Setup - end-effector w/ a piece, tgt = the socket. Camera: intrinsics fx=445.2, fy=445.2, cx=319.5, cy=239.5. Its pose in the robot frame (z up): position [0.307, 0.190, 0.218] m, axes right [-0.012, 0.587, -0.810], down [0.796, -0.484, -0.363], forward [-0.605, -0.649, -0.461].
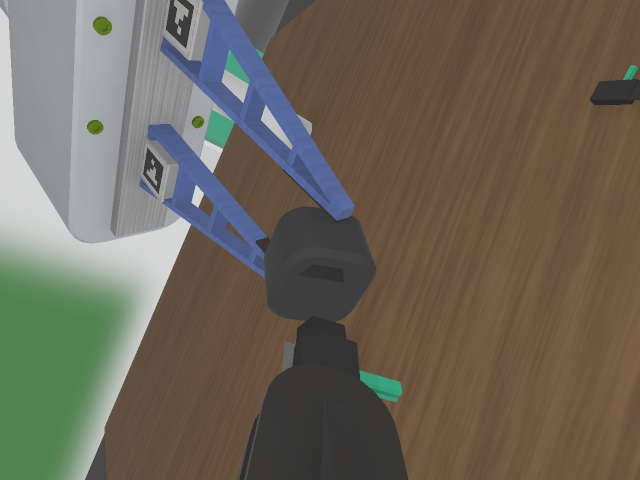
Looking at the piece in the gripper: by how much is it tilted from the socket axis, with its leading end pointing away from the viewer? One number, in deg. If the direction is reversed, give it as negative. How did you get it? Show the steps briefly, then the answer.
If it were straight, the piece would be seen about 55° from end-on
It's seen about 38° from end-on
Its rear end leans 55 - 38 = 17° toward the viewer, so its leading end points away from the viewer
So: 17
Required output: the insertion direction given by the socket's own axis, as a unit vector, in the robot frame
[-0.97, -0.23, 0.03]
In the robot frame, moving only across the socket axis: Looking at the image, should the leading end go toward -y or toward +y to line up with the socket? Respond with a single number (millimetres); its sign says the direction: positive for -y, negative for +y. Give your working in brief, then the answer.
Move to the right ≈ 2.2 mm, along [-0.18, 0.66, -0.73]
Move away from the viewer ≈ -3.8 mm, along [0.15, -0.71, -0.69]
y: 2.2 × 0.66 + -3.8 × -0.71 = 4.2 mm
So: -4.2
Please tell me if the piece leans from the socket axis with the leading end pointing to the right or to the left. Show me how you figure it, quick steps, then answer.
Leading end at (325, 326)
10 mm back along its center line: (325, 359)
If it were straight, that would be at (333, 367)
The difference has a component of 6.1 px to the left
At about 5.06 px/mm, that's 6.1 / 5.06 = 1.2 mm
Its rear end leans asin(1.2 / 10) = 7° that way, so its leading end points to the right
So: Right
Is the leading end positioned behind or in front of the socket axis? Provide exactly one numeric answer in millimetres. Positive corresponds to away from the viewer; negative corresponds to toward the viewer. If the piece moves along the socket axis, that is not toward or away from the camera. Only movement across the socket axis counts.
3.8
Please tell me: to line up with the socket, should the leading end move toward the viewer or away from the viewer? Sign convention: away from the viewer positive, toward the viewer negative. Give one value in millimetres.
-3.8
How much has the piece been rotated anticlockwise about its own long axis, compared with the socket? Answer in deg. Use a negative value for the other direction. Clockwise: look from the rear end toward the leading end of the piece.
1
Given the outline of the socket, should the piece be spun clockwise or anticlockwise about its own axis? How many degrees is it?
1° clockwise
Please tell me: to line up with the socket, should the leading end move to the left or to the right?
Right
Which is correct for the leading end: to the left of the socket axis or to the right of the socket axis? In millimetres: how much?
2.2 mm left
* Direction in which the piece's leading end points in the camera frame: [0.02, -0.46, 0.89]
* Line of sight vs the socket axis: 48°
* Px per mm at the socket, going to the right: 4.4
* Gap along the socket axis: 12.0 mm
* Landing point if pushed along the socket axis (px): (317, 285)
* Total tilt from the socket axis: 18°
